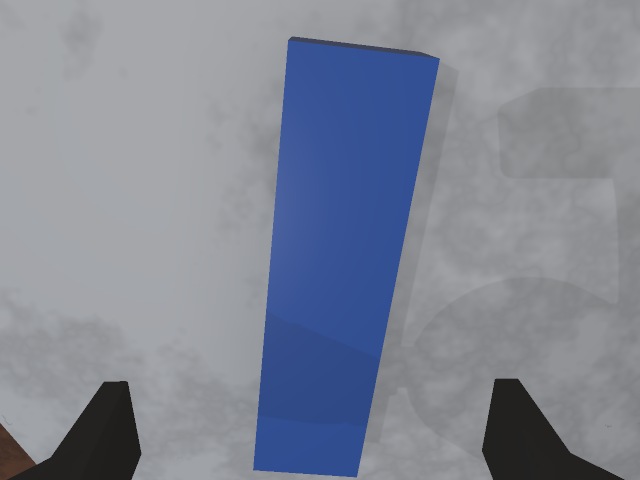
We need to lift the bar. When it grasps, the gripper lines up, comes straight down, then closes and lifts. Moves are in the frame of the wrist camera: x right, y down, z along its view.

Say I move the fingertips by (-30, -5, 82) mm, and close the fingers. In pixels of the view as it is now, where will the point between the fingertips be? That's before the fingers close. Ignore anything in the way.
(239, 331)

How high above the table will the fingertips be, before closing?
6 mm

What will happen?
A finger hits the bar on the way in.

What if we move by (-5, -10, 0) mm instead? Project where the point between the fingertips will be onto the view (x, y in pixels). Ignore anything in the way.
(290, 373)

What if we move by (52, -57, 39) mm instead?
(482, 190)

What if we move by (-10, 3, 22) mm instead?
(278, 399)

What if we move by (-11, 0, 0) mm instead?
(266, 416)
